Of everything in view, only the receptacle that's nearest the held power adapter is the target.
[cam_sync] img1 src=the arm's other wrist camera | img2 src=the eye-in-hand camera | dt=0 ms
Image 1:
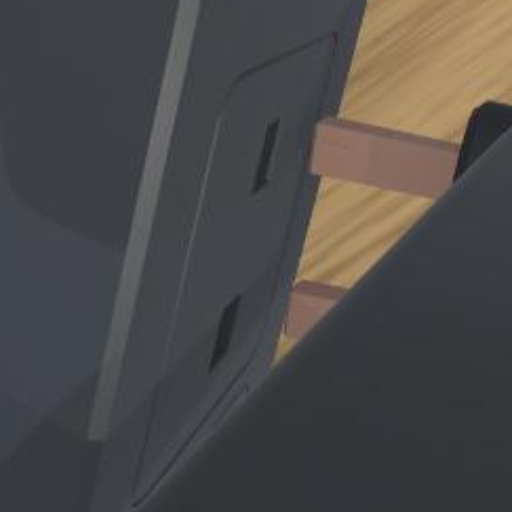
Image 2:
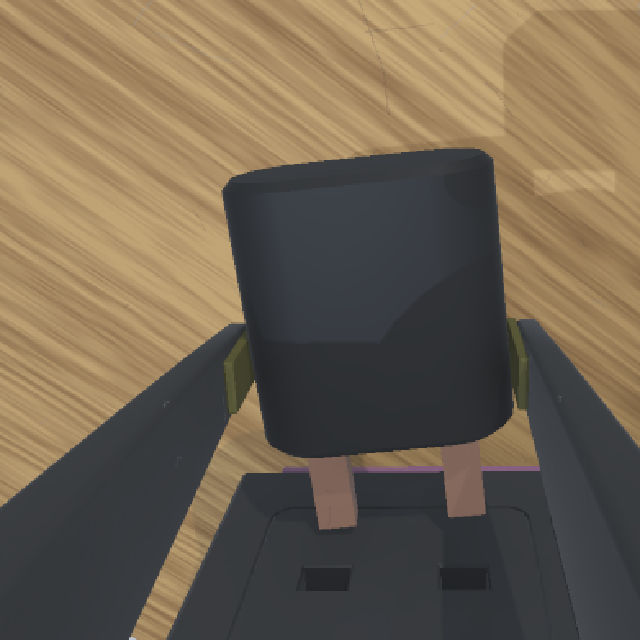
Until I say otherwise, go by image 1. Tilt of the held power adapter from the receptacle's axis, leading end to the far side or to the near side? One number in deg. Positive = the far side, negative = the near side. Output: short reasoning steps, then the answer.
If it were straight, the held power adapter would be seen about 79° from end-on
It's seen about 77° from end-on
Its back end leans 79 - 77 = 2° to the near side, so its leading end points to the far side
Final answer: 2
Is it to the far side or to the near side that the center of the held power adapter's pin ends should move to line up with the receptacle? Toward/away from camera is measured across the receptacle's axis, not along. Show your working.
Image 1: leading end at [302, 227], receptacle at [246, 245]
Image 2: leading end at [402, 517], receptacle at [394, 577]
Let g be the gap along the axis, d the offset away from image 1's camera, and s the offset downward in image 1
s ≈ -3.8 mm
In image 1 it looks 5.4 mm out along the axis: 0.97 g + 0.23 d = 5.4
In image 2 it looks 1.8 mm across the axis (right is positive): 0.48 d + 0.87 s = 1.8
Solving: g = 3.0 mm, d = 10.6 mm
Final answer: Near side
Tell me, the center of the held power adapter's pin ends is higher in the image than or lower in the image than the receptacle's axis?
Higher
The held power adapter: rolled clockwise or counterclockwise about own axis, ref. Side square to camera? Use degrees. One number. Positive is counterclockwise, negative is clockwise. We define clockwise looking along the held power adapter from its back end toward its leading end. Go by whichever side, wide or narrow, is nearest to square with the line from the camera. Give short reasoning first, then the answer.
Across its leading end, its midline runs from [286, 329] to [318, 118]
Square to the camera, that would run from [272, 341] to [330, 116]
So it's rolled about 23° counterclockwise
Final answer: 23
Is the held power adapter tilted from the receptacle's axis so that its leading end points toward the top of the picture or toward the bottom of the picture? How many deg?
Down, 5°
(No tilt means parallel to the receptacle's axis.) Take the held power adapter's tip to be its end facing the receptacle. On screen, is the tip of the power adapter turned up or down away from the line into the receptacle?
down
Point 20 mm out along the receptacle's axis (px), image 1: [420, 296]
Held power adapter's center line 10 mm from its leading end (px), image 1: [382, 243]
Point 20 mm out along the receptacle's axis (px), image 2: [391, 464]
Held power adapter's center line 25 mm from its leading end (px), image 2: [385, 383]
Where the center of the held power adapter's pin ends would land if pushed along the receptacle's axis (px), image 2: [403, 532]
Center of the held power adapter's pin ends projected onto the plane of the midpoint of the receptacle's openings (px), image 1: [277, 220]
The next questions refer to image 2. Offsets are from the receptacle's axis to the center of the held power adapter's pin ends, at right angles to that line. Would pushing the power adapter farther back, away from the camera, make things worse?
Yes
